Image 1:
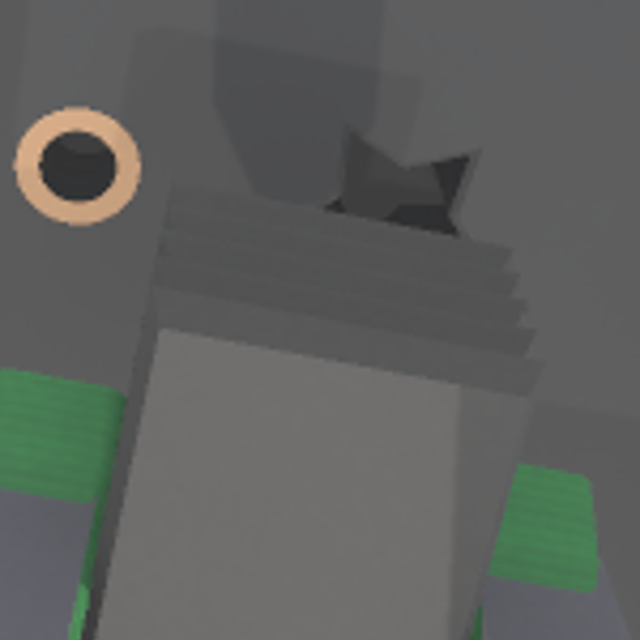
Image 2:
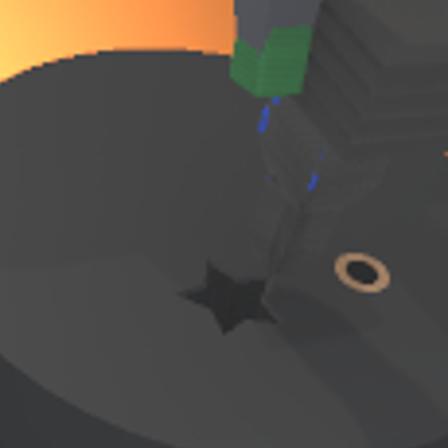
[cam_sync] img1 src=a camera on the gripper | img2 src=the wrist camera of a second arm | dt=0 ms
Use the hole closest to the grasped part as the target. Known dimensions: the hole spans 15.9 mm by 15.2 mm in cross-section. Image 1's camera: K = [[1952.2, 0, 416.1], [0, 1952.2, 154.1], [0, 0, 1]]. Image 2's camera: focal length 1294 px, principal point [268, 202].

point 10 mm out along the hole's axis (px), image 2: [247, 250]
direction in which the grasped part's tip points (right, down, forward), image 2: [-0.29, 0.76, 0.59]
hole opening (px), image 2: [233, 297]
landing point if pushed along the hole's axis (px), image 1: [289, 231]
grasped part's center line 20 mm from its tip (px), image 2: [311, 171]
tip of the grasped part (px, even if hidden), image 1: [290, 246]
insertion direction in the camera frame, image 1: [-0.10, -0.34, 0.93]
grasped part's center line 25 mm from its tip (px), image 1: [288, 383]
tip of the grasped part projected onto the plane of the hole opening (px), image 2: [269, 279]
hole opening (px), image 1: [392, 224]
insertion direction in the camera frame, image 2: [-0.24, 0.77, 0.60]

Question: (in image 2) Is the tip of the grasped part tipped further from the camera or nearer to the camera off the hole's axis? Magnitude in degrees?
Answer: 1° nearer

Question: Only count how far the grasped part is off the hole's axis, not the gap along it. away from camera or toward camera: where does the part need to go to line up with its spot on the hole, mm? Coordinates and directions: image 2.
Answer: toward camera, 6.8 mm

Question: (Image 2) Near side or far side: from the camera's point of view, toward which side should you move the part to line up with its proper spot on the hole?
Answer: Near side
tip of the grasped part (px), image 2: [274, 266]
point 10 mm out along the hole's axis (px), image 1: [403, 274]

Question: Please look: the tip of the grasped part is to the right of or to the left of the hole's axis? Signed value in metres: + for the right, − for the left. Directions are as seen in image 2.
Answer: 0.0047

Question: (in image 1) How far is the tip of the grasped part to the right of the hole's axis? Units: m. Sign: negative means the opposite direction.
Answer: -0.0082
